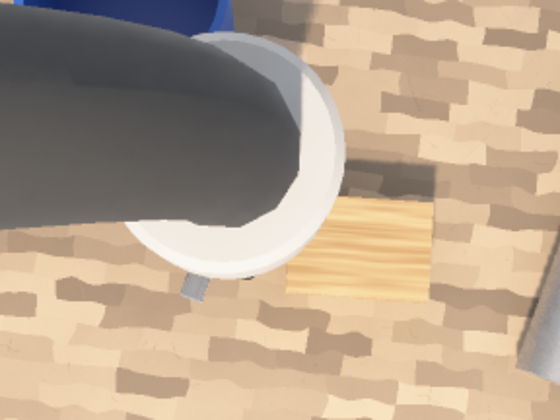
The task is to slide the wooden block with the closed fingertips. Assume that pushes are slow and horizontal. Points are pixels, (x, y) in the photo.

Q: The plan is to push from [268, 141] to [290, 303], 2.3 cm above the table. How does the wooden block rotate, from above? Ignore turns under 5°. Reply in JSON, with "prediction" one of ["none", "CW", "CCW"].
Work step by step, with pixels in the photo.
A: In the photo, it goes mostly down.
The center of mass is at [358, 248].
The push's line passes left of the center of mass.
Pushing down, left of the center of mass, turns it counterclockwise.
Answer: {"prediction": "CCW"}
